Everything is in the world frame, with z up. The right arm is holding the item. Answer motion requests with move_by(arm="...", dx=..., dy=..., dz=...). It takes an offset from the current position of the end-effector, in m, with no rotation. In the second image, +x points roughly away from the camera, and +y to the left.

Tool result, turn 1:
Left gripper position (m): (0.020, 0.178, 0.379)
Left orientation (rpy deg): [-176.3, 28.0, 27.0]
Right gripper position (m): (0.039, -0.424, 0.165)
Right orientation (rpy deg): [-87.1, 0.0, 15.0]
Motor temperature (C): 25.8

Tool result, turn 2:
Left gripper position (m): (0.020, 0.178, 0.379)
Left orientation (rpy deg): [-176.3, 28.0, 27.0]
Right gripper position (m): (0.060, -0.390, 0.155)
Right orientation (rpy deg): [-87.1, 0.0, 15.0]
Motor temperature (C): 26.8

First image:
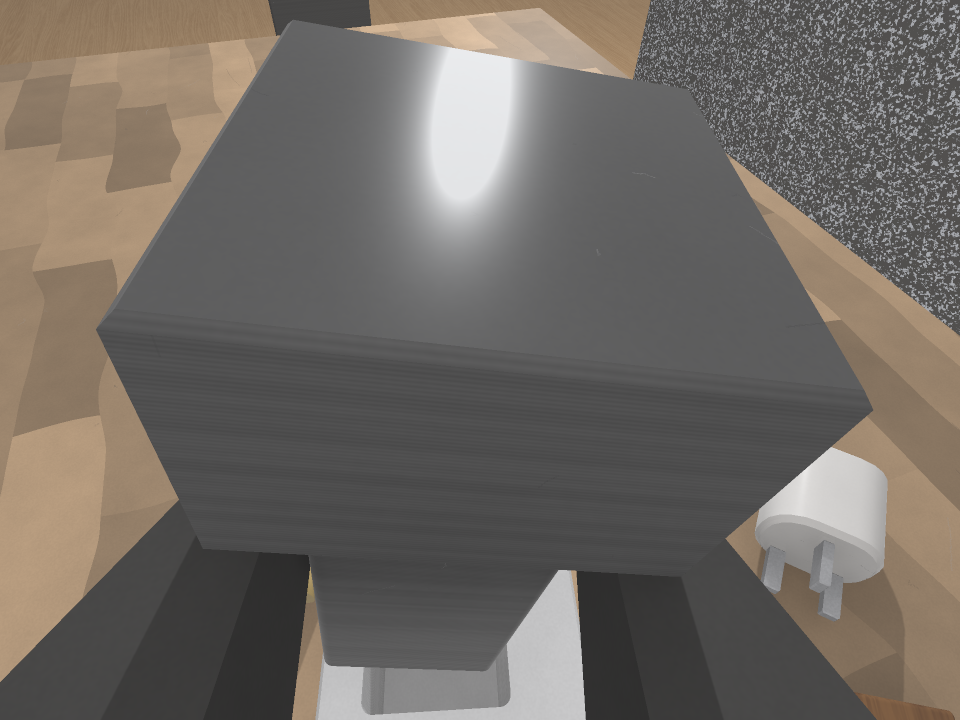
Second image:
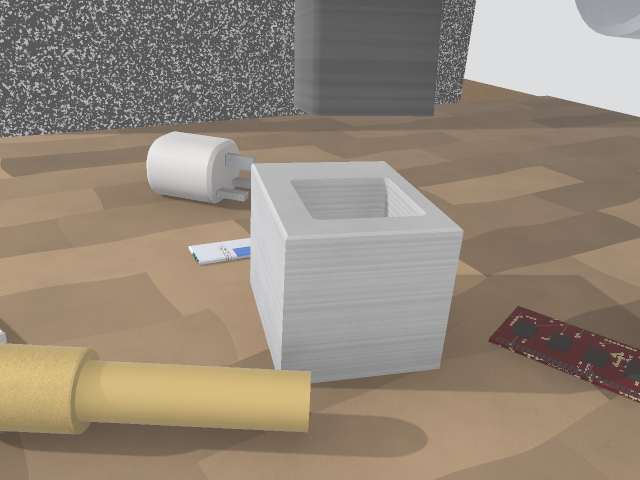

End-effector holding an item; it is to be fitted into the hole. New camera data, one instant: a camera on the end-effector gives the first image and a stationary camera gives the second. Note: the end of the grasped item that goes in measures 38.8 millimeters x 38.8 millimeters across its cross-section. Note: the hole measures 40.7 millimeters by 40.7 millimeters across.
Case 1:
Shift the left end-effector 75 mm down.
move_by(arm="left", dx=0.000, dy=0.000, dz=-0.075)
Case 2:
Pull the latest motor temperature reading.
26.8 C
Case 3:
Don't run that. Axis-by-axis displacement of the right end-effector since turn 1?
(0.021, 0.034, -0.010)
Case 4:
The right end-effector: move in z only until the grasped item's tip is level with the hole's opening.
move_by(arm="right", dx=0.000, dy=0.000, dz=-0.032)
